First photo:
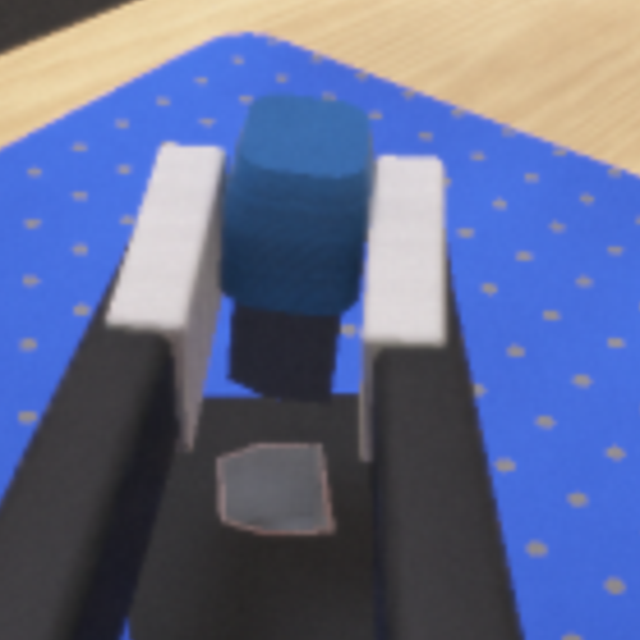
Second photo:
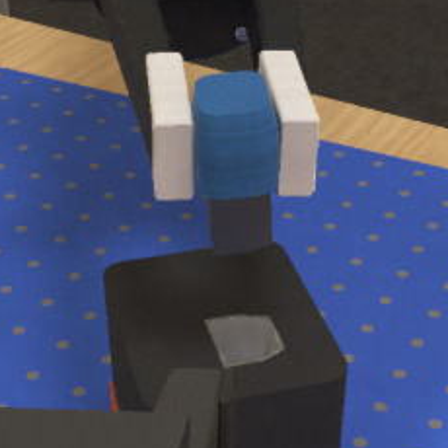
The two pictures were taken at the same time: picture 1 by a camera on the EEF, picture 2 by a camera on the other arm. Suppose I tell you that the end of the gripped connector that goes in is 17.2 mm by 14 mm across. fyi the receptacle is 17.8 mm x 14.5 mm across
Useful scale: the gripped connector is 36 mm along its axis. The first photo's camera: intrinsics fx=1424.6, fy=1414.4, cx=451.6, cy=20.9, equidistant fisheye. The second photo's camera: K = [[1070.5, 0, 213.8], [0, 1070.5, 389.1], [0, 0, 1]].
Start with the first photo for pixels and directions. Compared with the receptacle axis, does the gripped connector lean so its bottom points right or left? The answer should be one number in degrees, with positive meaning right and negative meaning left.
-3
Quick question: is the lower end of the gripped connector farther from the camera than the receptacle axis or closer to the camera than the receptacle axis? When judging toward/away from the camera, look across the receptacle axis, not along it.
Closer
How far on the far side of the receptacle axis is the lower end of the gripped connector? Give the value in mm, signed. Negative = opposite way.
-4
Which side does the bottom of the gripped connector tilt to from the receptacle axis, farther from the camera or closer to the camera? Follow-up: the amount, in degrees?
Closer, 1°
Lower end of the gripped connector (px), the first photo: [283, 359]
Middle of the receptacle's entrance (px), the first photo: [273, 488]
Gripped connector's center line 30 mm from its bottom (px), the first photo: [302, 173]
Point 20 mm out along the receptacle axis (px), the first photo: [275, 389]
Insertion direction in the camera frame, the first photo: [-0.09, 0.90, 0.43]
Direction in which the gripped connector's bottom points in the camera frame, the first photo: [-0.14, 0.90, 0.42]
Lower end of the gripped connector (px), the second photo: [239, 232]
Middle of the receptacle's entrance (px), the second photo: [245, 337]
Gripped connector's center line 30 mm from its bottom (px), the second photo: [233, 117]
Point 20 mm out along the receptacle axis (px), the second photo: [246, 272]
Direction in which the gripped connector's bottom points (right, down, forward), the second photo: [0.06, 0.73, 0.68]
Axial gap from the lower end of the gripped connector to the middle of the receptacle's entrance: 29 mm
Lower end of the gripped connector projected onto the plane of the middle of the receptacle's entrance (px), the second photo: [239, 328]
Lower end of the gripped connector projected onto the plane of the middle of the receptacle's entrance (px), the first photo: [279, 506]
